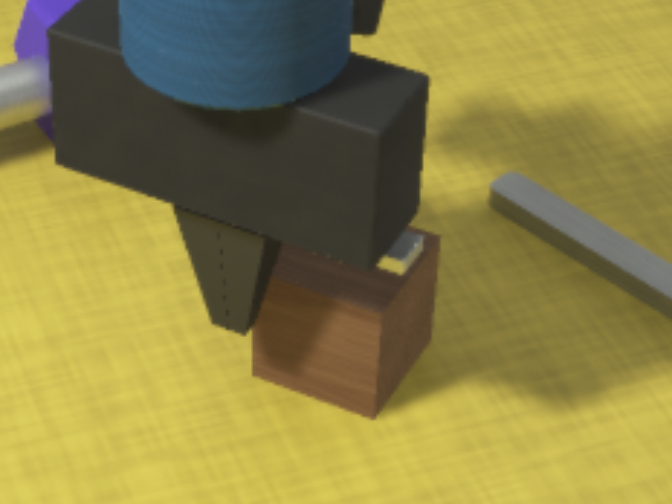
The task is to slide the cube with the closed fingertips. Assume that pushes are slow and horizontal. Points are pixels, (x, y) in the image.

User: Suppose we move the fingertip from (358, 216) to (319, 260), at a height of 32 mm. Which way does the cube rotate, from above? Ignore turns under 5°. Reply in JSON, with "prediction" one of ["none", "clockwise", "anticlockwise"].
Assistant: {"prediction": "anticlockwise"}
